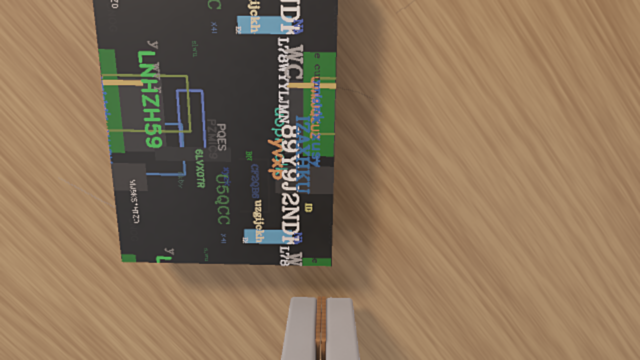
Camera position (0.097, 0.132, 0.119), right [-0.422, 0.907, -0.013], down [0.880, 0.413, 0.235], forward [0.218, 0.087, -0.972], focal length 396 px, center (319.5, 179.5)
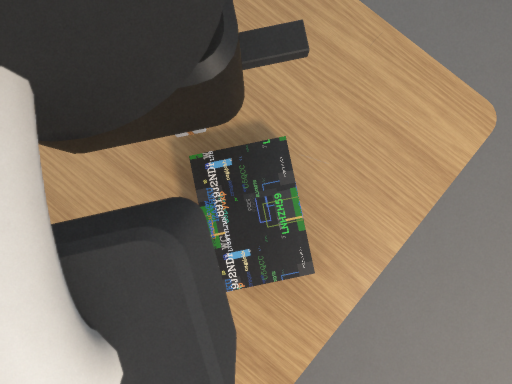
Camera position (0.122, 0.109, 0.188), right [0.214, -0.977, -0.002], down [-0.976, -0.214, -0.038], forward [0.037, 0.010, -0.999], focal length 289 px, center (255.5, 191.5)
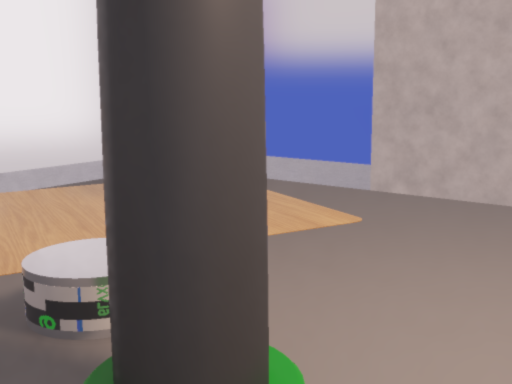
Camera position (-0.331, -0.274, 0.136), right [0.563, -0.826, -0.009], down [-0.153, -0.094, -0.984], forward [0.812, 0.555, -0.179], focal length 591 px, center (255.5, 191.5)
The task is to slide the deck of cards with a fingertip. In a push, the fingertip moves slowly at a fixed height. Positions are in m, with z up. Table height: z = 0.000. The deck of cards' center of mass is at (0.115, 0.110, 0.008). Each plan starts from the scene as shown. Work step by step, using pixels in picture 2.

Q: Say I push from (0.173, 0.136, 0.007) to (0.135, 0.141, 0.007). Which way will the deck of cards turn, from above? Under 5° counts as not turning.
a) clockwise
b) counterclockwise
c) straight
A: Center of mass: (251, 213)
Path: (231, 114) to (211, 171)
Looking along the push, its line passes 0.033 m right of the center of mass.
Pushing on the right turns it counterclockwise.
Answer: b

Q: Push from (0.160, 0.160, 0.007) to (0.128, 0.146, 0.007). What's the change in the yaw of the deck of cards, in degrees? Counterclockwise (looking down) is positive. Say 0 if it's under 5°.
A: Center of mass: (251, 213)
Path: (190, 126) to (201, 181)
Looking along the push, its line passes 0.027 m right of the center of mass.
Pushing on the right turns it counterclockwise.
Answer: 10

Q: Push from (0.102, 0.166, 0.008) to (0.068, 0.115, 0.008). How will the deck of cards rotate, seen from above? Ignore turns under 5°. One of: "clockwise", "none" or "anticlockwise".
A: Center of mass: (251, 213)
Path: (158, 215) to (228, 285)
Looking along the push, its line passes 0.042 m right of the center of mass.
Pushing on the right turns it counterclockwise.
Answer: anticlockwise

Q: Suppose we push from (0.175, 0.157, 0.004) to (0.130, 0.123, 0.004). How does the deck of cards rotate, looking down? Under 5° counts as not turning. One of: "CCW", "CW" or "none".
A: Center of mass: (251, 213)
Path: (200, 106) to (237, 186)
Looking along the push, its line passes 0.001 m right of the center of mass.
That leaves almost no lever to turn it.
Answer: none

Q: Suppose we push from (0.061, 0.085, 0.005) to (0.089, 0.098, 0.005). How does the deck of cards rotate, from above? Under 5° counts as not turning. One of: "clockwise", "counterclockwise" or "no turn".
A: Center of mass: (251, 213)
Path: (272, 306) to (261, 257)
The line of the push goes through the center of mass.
That leaves almost no lever to turn it.
Answer: no turn
